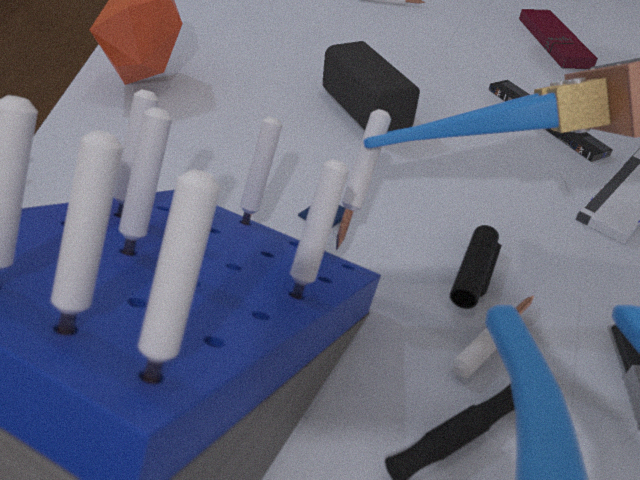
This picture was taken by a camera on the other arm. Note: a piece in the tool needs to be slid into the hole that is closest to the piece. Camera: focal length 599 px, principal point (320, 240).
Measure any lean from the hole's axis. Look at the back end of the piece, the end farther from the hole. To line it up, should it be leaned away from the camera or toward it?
Toward it

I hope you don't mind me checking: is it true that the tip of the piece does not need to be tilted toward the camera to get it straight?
Yes

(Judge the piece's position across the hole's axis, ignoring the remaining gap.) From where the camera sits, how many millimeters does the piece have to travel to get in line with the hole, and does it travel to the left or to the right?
6.8 mm, to the right

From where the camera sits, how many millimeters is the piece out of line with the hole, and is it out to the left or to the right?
6.8 mm, to the left

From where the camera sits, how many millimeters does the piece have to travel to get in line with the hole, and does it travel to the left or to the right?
6.8 mm, to the right
